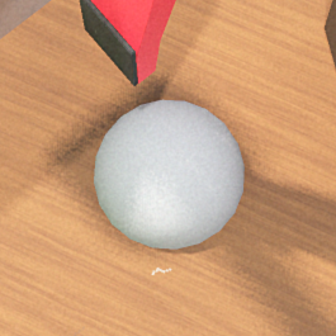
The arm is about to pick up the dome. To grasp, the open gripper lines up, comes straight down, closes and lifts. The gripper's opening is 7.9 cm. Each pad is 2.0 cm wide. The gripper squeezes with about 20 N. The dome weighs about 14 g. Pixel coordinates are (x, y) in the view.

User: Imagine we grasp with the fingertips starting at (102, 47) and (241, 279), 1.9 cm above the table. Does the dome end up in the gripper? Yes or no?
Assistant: No
